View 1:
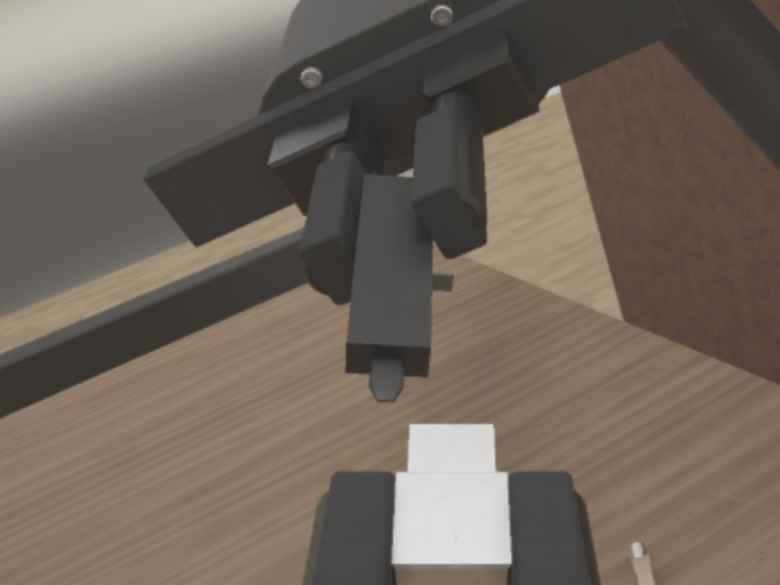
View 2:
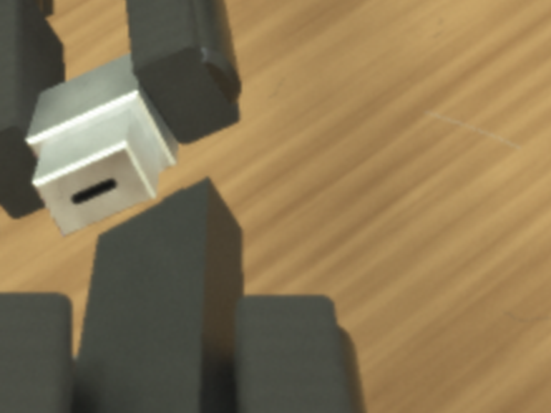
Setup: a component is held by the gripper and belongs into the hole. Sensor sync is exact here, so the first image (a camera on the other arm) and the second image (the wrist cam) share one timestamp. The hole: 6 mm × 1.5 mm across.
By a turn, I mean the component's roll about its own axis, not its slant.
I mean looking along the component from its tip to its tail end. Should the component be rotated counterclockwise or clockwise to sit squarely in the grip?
counterclockwise

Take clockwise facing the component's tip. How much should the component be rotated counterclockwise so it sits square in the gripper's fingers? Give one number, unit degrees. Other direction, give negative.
+32
